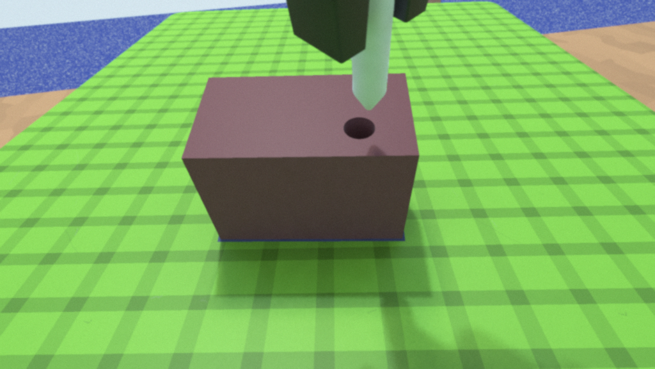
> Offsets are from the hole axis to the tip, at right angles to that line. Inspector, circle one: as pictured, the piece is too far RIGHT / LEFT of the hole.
Right

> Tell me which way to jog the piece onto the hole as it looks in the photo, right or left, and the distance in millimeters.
Left, 2.3 millimeters

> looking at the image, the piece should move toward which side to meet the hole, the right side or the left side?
the left side

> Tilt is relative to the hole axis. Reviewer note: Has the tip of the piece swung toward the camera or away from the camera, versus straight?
The tip has swung 13° away from the camera.

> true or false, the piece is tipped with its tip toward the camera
false

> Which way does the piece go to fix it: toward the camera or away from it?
Away from the camera, 1.6 mm.
